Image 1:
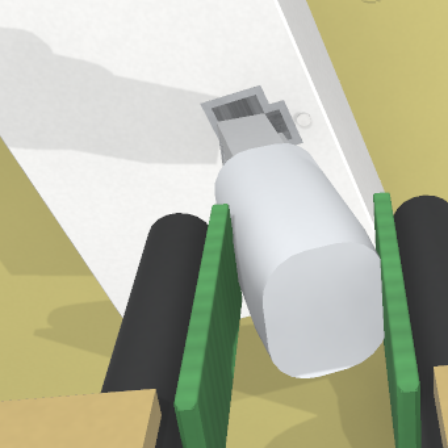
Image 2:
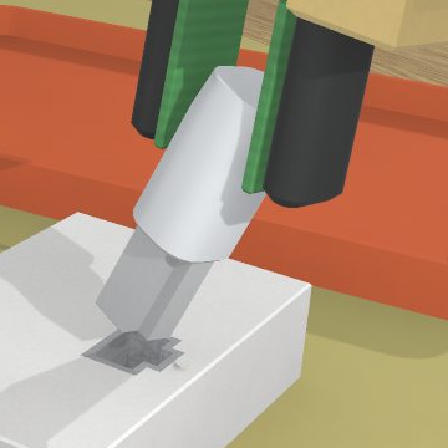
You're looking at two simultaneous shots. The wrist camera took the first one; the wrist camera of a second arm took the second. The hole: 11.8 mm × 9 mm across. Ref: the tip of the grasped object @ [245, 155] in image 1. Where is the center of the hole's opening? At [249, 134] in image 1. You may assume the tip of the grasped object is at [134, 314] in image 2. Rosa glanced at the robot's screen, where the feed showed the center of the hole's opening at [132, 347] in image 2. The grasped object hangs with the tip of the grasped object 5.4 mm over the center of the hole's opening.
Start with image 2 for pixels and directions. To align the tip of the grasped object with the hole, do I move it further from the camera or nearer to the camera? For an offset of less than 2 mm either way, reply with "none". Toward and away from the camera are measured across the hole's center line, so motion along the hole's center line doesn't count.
none
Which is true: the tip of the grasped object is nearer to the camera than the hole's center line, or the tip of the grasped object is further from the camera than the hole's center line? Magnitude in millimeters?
Nearer, 0.1 mm
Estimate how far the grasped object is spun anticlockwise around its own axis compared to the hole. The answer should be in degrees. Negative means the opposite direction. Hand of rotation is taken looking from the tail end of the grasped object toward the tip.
-16.6
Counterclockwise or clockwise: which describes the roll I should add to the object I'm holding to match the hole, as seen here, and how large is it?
Counterclockwise, 16.6°.
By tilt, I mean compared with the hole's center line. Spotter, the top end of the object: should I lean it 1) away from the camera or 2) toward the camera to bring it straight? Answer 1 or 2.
1
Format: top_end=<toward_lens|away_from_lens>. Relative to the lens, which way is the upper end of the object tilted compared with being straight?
top_end=toward_lens
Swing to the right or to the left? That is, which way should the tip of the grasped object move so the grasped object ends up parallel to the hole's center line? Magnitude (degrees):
Right, 21.0°
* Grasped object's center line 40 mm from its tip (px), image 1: [326, 310]
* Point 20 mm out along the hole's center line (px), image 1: [229, 221]
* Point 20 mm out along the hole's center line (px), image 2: [143, 222]
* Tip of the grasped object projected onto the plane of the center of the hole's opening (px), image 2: [131, 347]
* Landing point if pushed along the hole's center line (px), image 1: [250, 135]
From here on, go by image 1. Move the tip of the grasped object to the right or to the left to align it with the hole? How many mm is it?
0.0 mm
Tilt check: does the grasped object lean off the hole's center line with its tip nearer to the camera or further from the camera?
Further
